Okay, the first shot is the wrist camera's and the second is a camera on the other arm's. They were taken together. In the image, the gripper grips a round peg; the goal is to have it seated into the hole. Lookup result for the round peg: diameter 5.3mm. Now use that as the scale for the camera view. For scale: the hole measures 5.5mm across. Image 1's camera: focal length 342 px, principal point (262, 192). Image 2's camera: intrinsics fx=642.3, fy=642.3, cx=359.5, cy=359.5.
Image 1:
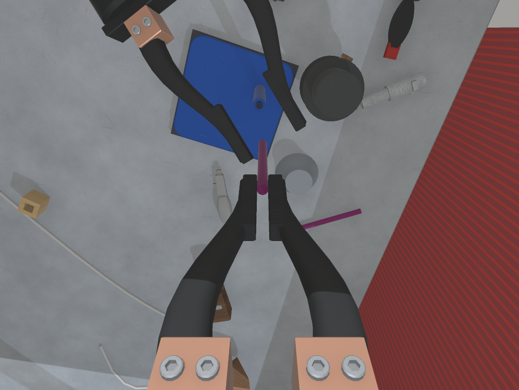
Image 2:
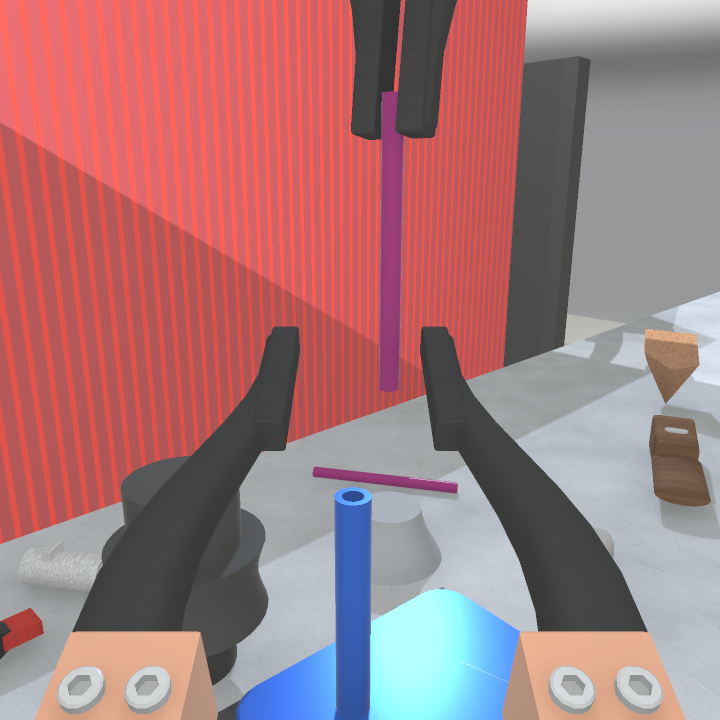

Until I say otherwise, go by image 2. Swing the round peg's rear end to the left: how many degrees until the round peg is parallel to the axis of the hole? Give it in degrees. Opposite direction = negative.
0
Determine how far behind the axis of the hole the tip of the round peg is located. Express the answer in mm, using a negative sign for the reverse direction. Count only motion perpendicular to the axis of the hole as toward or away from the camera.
19
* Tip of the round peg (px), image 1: (262, 143)
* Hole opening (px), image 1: (259, 105)
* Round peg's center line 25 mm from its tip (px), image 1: (262, 156)
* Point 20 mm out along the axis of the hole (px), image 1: (259, 111)
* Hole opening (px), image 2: (353, 496)
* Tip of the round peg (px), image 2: (388, 388)
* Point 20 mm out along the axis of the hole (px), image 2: (353, 418)
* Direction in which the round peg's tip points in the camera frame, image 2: [0.00, 0.96, 0.28]
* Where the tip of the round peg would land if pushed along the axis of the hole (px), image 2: (387, 463)
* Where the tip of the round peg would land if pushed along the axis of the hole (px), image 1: (262, 134)
